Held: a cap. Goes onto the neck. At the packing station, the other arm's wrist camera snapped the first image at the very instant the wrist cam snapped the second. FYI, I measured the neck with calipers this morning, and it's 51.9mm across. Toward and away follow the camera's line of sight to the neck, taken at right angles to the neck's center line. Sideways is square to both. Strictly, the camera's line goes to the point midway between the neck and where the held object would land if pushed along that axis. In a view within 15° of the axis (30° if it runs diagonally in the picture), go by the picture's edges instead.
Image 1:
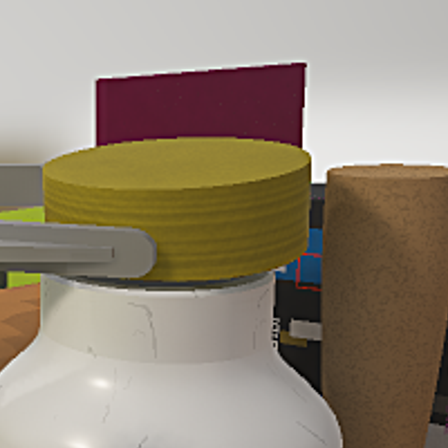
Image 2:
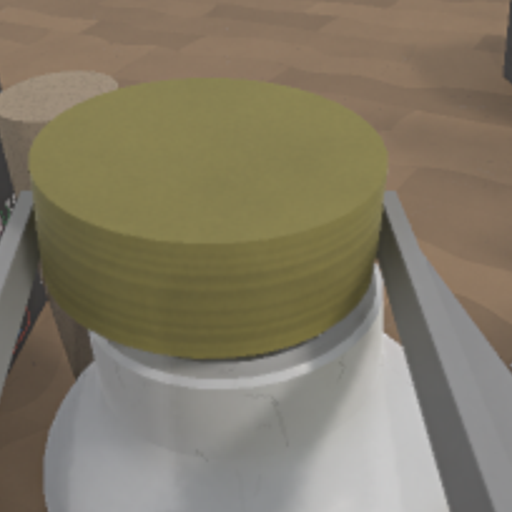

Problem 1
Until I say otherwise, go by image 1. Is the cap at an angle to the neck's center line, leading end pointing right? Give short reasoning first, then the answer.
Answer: Leading end at [168, 242]
20 mm back along its center line: [168, 162]
If it were straight, that would be at [170, 161]
The difference has a component of 2.5 px left
At about 4.63 px/mm, that's 2.5 / 4.63 = 0.5 mm
Its rear end leans asin(0.5 / 20) = 1° that way, so its leading end points right
=> yes
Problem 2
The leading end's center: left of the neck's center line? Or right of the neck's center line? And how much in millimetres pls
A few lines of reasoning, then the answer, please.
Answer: Leading end at [168, 242], neck at [151, 264]
Gap along the axis ≈ 4.9 mm
Pushed straight on, it lands at [168, 262]
Its miss has a component of 16.8 px right
Scale that way ≈ 4.5 px/mm
Offset = 16.8 / 4.5 = 3.7 mm
=> right, 3.7 mm
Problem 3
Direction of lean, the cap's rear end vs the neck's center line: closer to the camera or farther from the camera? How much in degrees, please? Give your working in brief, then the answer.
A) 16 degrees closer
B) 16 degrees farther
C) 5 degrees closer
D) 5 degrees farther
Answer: If it were straight, the cap would be seen about 78° from end-on
It's seen about 73° from end-on
Its rear end leans 78 - 73 = 5° closer to the camera, so its leading end points farther from the camera
=> C
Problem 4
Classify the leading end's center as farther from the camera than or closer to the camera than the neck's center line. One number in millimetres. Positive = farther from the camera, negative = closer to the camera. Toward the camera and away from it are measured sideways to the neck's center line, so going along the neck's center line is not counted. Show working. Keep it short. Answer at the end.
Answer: Image 1: leading end at [168, 242], neck at [151, 264]
Image 2: leading end at [208, 250], neck at [231, 281]
Let g be the gap along the axis, d the offset away from image 1's camera, and s the offset to the right in image 1
s ≈ 3.7 mm
In image 1 it looks 5.4 mm out along the axis: 0.97 g + 0.23 d = 5.4
In image 2 it looks -3.6 mm across the axis (right is positive): -0.98 d - 0.18 s = -3.6
Solving: g = 4.9 mm, d = 3.0 mm
=> 3.0
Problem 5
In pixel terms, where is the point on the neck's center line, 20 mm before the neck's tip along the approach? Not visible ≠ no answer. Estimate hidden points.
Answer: [153, 183]
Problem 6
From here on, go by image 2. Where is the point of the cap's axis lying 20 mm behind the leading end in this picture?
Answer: [208, 147]
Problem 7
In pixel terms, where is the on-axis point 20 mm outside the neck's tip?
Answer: [222, 181]
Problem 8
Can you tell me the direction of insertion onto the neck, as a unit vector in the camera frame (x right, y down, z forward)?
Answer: [0.09, 0.84, 0.53]
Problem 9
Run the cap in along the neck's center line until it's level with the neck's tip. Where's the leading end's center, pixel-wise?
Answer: [210, 273]
